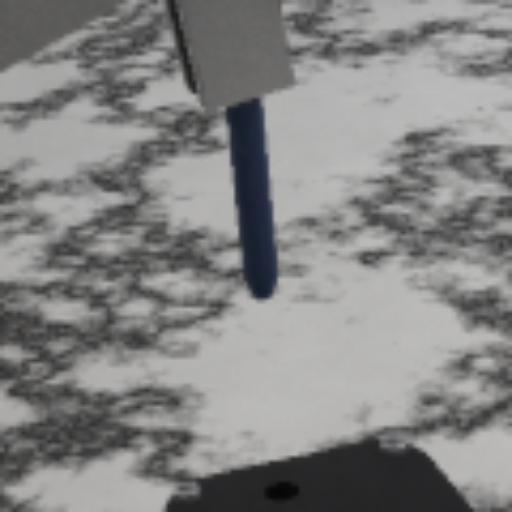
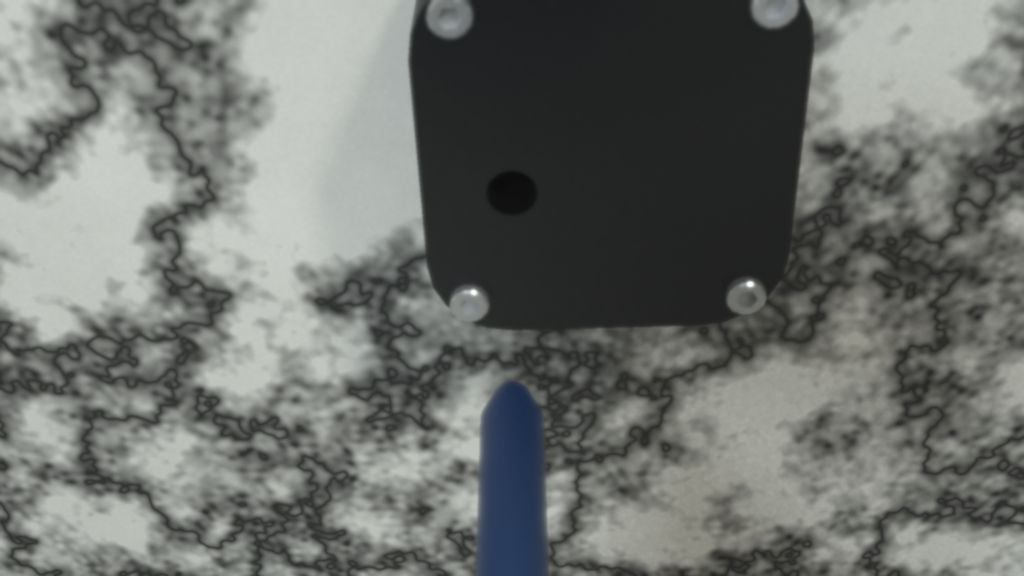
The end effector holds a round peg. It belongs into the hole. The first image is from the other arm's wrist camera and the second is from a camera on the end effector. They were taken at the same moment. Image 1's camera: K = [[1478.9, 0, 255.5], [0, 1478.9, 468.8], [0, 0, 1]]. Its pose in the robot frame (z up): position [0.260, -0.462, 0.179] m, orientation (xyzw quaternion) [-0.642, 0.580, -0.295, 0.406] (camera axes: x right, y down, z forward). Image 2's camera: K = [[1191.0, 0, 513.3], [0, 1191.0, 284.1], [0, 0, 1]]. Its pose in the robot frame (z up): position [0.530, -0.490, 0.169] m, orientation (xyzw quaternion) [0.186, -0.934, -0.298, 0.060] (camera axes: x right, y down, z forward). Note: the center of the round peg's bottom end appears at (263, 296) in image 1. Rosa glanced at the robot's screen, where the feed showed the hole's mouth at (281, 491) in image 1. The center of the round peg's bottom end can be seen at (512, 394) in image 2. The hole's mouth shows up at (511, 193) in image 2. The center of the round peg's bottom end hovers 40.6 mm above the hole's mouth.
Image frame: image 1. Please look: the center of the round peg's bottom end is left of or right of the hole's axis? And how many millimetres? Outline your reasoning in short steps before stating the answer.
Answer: Leading end at (263, 296), hole at (281, 491)
Gap along the axis ≈ 40.6 mm
Pushed straight in, it lands at (282, 491)
Its miss has a component of 0.9 px right
Scale that way ≈ 5.23 px/mm
Offset = 0.9 / 5.23 = 0.2 mm
=> Right, 0.2 mm
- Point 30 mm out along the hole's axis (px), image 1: (267, 350)
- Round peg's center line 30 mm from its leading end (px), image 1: (246, 131)
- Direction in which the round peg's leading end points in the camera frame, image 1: [0.09, 0.86, 0.50]
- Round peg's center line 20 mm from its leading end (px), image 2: (512, 540)
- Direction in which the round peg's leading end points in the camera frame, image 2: [0.00, -0.58, 0.82]
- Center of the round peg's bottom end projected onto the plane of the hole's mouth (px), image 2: (512, 192)
